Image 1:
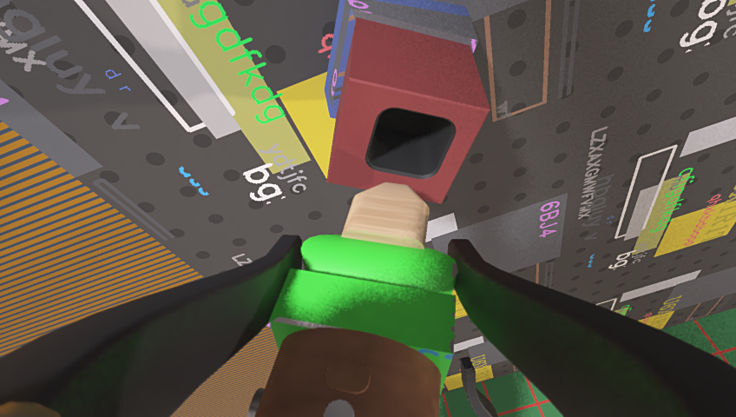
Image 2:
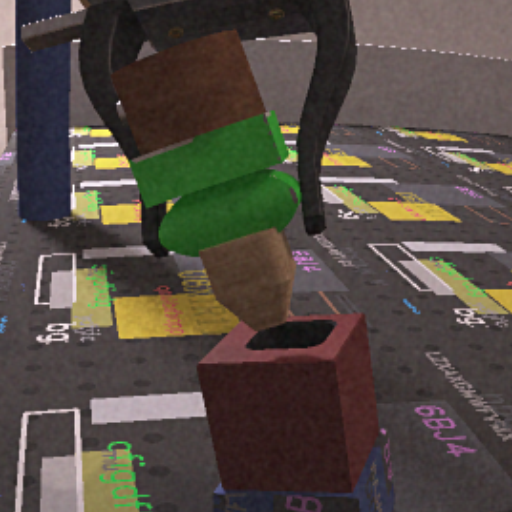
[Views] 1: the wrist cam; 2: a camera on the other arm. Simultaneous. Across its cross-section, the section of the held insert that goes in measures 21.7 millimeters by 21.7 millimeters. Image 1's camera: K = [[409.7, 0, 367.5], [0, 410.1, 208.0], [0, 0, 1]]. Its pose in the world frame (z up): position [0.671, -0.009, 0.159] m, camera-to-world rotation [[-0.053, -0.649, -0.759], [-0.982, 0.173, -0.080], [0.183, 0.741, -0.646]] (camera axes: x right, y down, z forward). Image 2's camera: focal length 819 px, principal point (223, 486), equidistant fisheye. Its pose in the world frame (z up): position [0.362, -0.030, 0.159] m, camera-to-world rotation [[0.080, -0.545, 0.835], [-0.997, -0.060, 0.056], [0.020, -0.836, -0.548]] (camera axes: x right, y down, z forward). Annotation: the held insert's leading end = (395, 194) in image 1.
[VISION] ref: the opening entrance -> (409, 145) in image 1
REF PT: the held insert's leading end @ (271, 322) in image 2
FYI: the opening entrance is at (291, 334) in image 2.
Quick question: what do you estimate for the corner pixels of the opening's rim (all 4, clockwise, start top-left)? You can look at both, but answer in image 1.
(382, 106), (457, 123), (431, 179), (364, 166)
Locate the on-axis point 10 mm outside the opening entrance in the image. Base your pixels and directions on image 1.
(410, 167)
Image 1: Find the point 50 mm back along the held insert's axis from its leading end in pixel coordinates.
(364, 340)
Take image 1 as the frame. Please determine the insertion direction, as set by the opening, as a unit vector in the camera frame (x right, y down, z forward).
[0.03, -0.72, 0.69]
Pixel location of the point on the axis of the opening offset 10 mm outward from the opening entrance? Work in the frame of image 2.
(286, 302)
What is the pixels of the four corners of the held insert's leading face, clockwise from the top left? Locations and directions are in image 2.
(257, 322), (288, 313), (285, 323), (253, 332)
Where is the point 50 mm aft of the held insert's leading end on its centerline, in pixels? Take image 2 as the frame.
(210, 153)
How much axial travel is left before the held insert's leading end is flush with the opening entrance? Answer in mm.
8 mm
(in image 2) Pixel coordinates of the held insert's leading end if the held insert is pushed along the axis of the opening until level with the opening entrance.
(276, 350)
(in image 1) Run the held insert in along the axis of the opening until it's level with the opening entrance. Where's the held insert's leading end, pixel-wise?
(395, 177)
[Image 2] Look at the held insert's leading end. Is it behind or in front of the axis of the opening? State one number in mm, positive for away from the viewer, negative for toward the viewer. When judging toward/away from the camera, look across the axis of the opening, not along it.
-12
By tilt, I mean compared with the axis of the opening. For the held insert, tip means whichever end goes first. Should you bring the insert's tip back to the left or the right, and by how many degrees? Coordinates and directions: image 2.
The left, 8.9°
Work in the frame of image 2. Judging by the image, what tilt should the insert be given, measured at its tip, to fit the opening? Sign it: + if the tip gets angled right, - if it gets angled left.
-8.9°
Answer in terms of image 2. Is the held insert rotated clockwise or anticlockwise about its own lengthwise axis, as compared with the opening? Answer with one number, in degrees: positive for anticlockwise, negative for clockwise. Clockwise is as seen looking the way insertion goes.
12.9
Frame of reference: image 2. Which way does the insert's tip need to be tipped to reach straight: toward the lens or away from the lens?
Away from the lens, by 3.1°.
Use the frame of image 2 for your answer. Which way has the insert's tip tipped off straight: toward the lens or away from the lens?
Toward the lens, by 3.1°.
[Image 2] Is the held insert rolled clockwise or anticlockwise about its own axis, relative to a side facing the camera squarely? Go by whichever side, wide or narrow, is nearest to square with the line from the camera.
Clockwise
